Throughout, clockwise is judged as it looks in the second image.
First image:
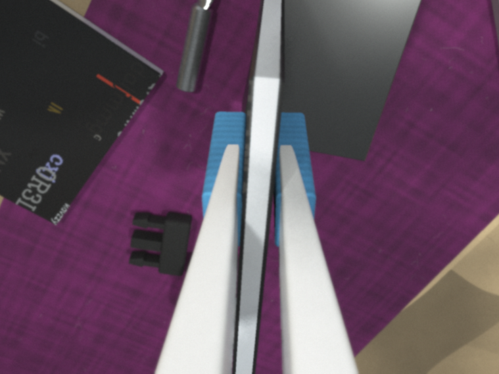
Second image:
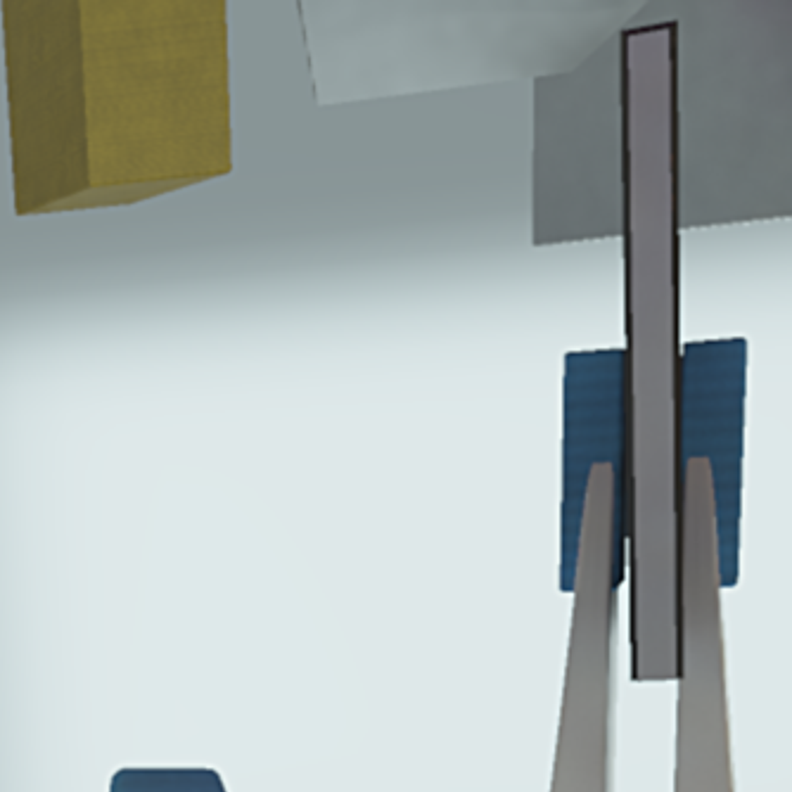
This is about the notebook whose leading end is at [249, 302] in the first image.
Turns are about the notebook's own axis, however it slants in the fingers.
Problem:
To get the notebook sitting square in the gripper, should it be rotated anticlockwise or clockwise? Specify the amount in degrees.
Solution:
Clockwise, 2 degrees
